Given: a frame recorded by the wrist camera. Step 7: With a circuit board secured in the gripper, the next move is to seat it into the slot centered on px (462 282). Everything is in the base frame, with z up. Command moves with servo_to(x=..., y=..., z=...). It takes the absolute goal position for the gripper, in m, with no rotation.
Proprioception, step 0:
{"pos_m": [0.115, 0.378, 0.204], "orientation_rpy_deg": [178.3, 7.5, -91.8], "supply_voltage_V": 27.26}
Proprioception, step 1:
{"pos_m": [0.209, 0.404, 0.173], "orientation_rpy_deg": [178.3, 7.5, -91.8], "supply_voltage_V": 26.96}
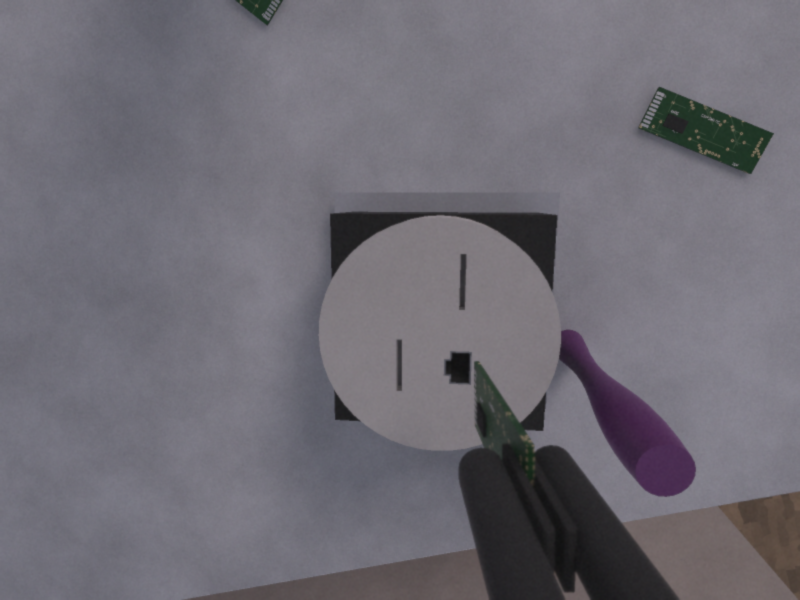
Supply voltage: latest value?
26.96 V
